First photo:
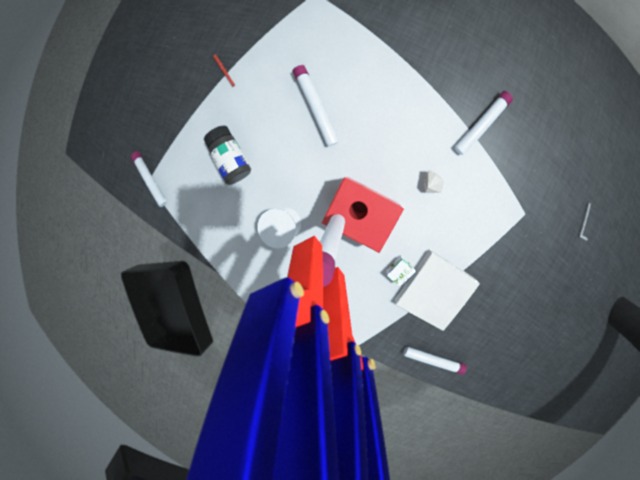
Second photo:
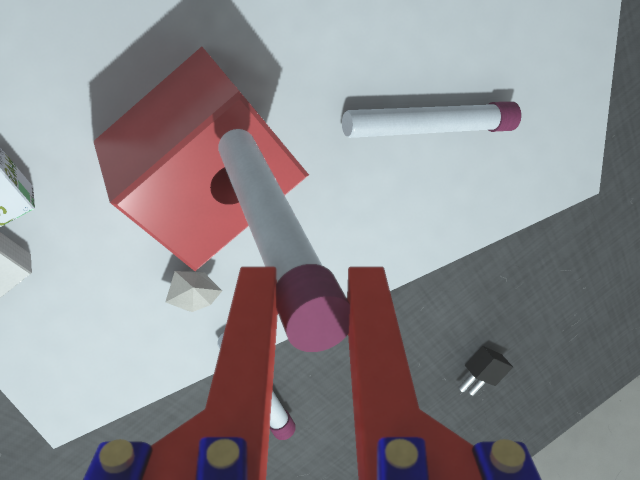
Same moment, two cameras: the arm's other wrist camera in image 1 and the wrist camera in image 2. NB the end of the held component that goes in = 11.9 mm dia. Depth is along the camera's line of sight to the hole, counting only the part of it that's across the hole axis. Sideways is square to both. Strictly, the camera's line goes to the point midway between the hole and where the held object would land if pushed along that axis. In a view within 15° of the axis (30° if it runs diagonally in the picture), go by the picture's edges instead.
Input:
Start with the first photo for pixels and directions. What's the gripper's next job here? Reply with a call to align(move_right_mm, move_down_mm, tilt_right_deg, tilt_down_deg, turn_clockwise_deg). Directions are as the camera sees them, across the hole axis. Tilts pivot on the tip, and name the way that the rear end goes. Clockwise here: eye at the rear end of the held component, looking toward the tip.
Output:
align(16.1, -8.3, -1, -6, 0)

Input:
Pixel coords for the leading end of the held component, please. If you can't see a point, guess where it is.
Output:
(337, 221)

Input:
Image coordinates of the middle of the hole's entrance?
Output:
(358, 210)

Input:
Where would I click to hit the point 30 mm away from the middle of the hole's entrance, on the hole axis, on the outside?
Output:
(356, 216)

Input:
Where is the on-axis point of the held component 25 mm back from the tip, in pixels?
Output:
(333, 231)

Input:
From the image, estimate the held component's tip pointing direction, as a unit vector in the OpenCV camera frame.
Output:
[0.17, -0.34, 0.93]

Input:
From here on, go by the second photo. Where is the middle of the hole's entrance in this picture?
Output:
(232, 185)

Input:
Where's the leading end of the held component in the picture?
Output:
(236, 145)

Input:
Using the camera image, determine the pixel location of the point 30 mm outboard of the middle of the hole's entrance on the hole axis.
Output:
(259, 231)

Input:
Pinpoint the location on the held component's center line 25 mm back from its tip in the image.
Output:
(252, 180)

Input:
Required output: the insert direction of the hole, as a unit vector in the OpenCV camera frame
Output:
[-0.38, -0.54, 0.75]

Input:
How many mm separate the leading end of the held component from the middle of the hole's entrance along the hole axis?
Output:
6.8 mm

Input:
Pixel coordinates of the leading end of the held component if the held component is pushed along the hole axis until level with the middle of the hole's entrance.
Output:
(230, 136)

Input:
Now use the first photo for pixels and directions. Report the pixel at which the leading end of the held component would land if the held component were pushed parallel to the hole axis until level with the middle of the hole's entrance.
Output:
(338, 220)
